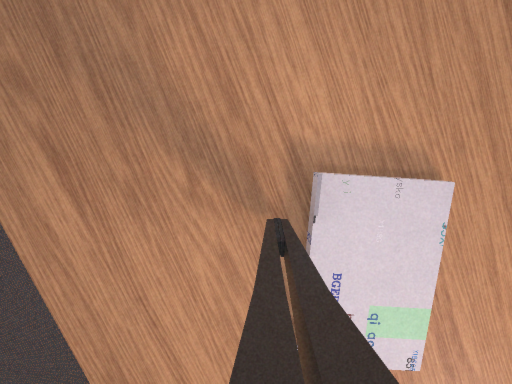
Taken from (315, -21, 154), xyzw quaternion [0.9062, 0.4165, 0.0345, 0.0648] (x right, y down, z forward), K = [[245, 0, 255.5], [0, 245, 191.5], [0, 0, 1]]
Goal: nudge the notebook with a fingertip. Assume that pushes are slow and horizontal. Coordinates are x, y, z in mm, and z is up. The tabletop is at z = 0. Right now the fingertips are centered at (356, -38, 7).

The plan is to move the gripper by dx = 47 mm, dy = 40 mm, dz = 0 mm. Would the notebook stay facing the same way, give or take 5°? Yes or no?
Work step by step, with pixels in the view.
The push goes from (276, 224) to (373, 239).
In the view, it goes mostly right.
The center of mass is at (368, 274).
The push's line passes above the center of mass.
Pushing right, above the center of mass, turns it clockwise.
Answer: No
